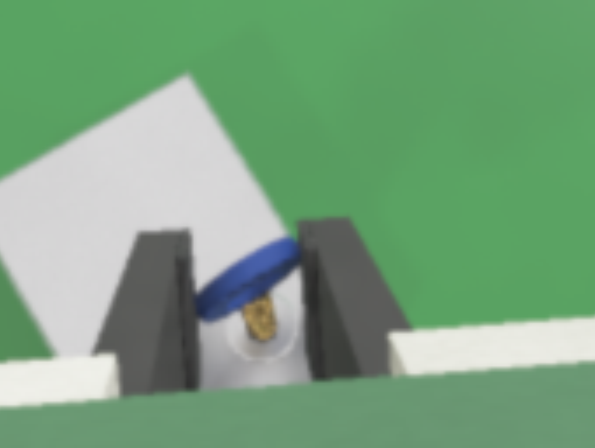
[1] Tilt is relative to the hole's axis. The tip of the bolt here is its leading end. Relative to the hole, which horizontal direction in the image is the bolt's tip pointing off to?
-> Right
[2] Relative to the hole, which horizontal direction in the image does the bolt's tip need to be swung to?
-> Left
